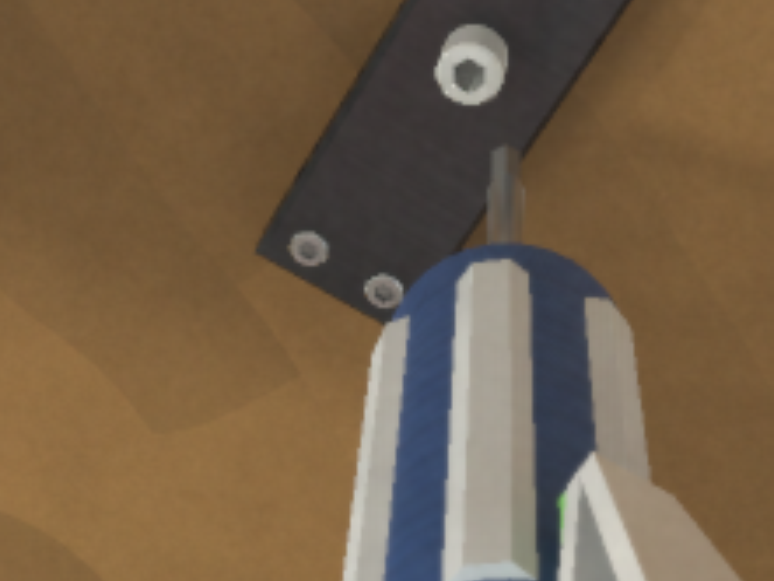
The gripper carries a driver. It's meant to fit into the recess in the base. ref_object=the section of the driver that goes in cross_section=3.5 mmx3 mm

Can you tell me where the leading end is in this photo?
[505, 158]

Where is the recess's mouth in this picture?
[469, 76]

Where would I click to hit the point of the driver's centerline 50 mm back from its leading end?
[506, 335]

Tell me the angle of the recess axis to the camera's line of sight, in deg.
27 degrees

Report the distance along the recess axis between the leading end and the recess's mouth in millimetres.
8.6 mm

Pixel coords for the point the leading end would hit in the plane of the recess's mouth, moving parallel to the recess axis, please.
[515, 122]

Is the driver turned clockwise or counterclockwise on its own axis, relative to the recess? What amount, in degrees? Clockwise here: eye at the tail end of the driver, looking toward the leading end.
Hard to tell from this view: somewhere between 21 degrees clockwise and 8 degrees counterclockwise. I'd look again from closer, or from another side.

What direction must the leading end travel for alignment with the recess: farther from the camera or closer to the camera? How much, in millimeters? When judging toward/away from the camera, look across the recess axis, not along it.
Closer, 3.8 mm

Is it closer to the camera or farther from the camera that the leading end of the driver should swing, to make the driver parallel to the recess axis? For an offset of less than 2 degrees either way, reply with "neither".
Closer

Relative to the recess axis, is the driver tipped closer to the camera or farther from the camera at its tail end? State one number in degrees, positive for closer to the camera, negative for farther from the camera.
11

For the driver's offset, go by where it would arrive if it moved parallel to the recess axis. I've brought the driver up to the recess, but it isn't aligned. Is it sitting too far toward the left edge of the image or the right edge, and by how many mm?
The right edge, 6.3 mm

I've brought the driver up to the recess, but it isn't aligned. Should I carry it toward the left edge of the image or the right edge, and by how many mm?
The left edge, 6.3 mm

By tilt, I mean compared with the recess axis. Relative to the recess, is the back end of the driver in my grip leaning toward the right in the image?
Yes

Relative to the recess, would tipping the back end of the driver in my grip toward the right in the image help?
No

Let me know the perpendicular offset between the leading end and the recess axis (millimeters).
7.4 mm
